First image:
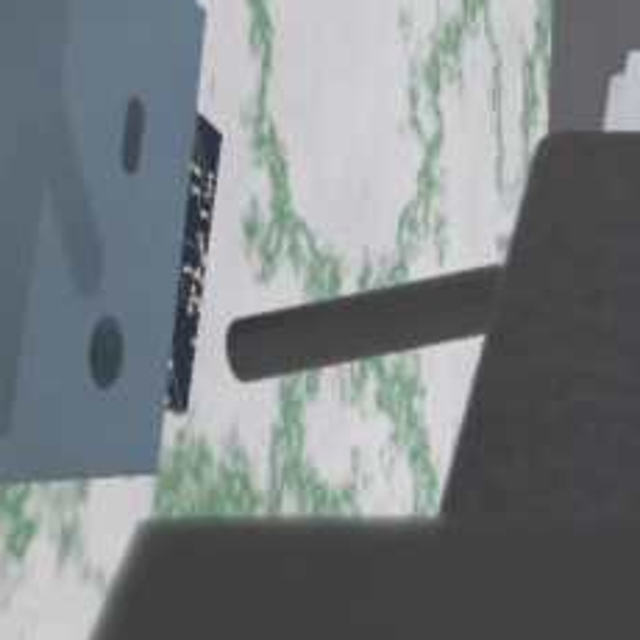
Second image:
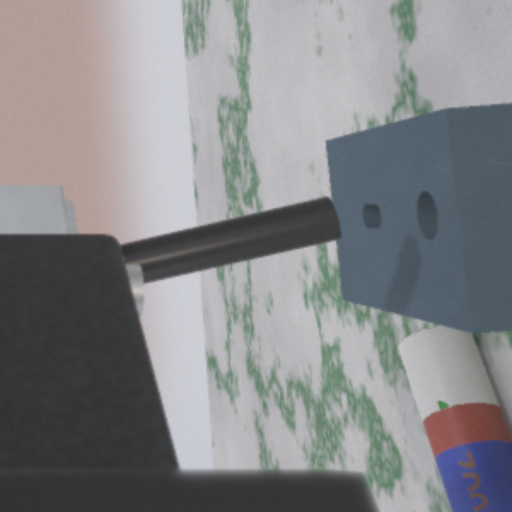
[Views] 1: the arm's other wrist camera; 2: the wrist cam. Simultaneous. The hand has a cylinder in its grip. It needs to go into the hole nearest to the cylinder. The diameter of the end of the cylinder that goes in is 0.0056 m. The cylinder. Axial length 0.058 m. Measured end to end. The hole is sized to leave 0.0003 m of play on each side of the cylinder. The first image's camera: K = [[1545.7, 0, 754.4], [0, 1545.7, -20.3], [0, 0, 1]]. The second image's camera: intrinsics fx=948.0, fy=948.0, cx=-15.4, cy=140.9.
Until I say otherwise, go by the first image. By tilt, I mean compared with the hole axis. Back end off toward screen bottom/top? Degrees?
Toward screen top, 7.3°

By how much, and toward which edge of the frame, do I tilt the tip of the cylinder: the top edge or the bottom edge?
7.3° toward the top edge

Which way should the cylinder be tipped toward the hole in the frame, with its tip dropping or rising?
rising

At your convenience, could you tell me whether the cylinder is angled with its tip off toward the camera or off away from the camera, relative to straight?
Away

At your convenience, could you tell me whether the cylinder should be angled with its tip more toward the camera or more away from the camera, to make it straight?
Toward

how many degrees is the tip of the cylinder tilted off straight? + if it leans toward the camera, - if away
-7.6°
